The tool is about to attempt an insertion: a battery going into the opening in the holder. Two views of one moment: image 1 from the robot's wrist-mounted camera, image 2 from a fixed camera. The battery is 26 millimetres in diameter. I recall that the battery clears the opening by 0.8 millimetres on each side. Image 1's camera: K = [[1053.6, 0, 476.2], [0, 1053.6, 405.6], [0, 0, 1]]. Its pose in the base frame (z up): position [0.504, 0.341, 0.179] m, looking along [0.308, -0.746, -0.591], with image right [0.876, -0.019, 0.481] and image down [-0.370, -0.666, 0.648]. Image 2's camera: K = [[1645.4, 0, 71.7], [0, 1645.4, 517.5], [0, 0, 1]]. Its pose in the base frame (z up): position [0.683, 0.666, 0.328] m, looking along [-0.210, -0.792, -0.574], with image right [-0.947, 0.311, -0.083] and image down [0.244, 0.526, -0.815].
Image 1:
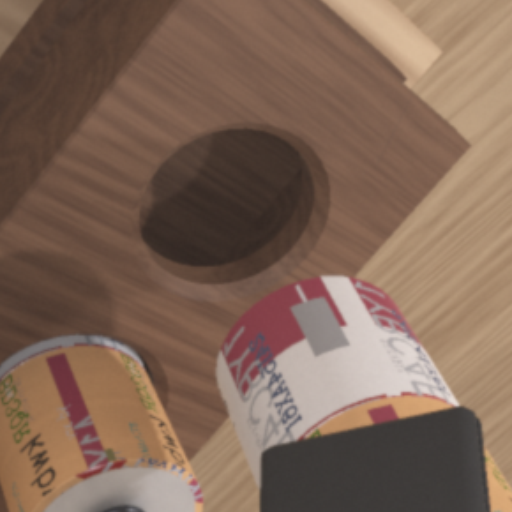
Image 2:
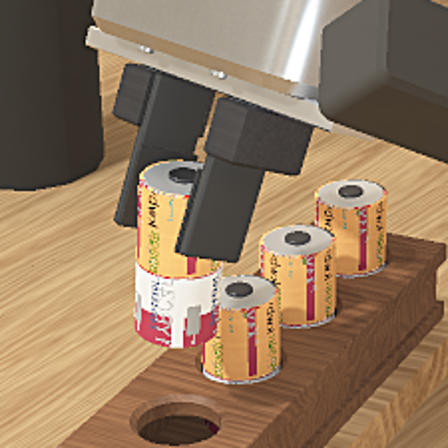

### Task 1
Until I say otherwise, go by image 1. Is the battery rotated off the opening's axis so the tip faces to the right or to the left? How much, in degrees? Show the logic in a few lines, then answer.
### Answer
Tip at (313, 355)
10 mm back along its center line: (337, 404)
If it were straight, that would be at (343, 404)
The difference has a component of 5.0 px to the left
At about 7.93 px/mm, that's 5.0 / 7.93 = 0.6 mm
Its tail end leans asin(0.6 / 10) = 3° that way, so its tip points to the right
So: Right, 3 degrees
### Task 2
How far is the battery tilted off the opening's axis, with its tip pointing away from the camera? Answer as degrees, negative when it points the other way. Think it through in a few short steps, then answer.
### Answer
If it were straight, the battery would be seen about 47° from end-on
It's seen about 43° from end-on
Its tail end leans 47 - 43 = 4° nearer to the camera, so its tip points further from the camera
So: +4
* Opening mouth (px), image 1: (234, 217)
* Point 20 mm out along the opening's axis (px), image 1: (283, 294)
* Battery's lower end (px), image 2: (176, 327)
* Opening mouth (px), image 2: (178, 419)
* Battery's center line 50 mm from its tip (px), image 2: (183, 177)
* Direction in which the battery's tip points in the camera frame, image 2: [-0.01, 0.81, 0.59]
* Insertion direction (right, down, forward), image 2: [0.08, 0.81, 0.57]
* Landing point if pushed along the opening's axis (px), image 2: (181, 417)
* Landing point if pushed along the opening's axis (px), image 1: (228, 220)
